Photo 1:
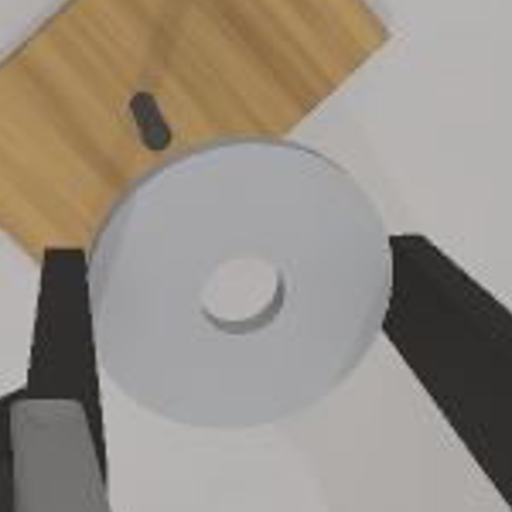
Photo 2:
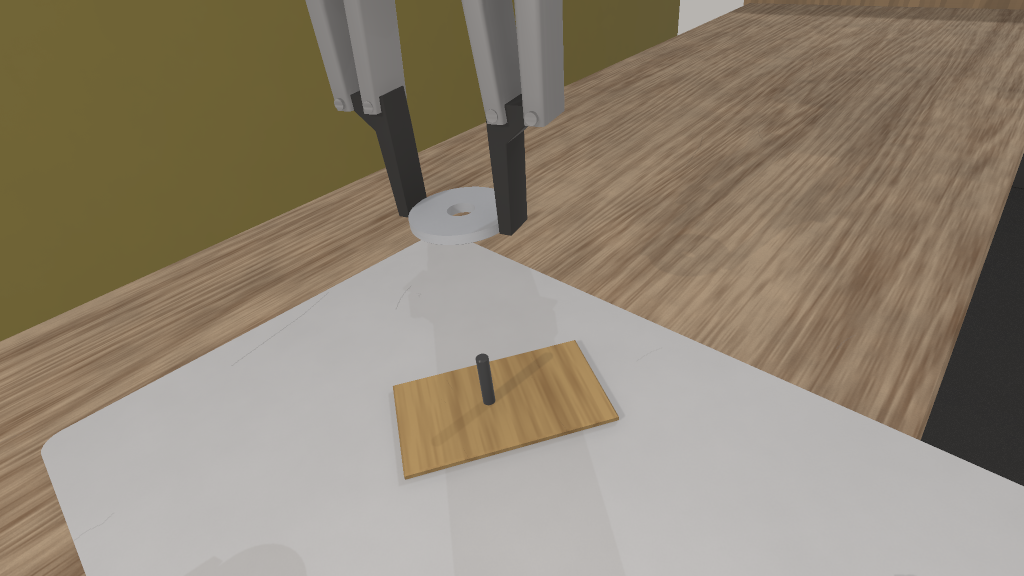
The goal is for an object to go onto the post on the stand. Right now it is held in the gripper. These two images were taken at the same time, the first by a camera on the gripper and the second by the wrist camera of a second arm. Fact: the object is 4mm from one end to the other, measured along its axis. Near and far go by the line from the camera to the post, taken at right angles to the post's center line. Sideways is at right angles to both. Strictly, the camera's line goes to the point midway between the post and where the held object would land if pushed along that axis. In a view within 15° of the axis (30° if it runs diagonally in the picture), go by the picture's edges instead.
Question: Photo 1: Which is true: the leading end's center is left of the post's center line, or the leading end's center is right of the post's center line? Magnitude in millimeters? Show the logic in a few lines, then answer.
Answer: Leading end at [237, 283], post at [157, 137]
Gap along the axis ≈ 81.1 mm
Pushed straight on, it lands at [167, 137]
Its miss has a component of 8.7 px right
Scale that way ≈ 4.38 px/mm
Offset = 8.7 / 4.38 = 2.0 mm
=> right, 2.0 mm
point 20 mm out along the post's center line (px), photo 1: [169, 163]
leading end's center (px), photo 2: [462, 218]
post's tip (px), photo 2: [481, 357]
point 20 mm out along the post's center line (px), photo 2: [476, 327]
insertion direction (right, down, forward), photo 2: [0.09, 0.81, 0.58]
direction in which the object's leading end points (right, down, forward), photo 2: [0.10, 0.81, 0.58]
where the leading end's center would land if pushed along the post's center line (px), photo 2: [485, 358]
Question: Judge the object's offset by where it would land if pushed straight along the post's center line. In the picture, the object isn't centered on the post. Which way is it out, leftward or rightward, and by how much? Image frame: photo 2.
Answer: Rightward, 1.8 mm
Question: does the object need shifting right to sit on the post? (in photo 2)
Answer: no
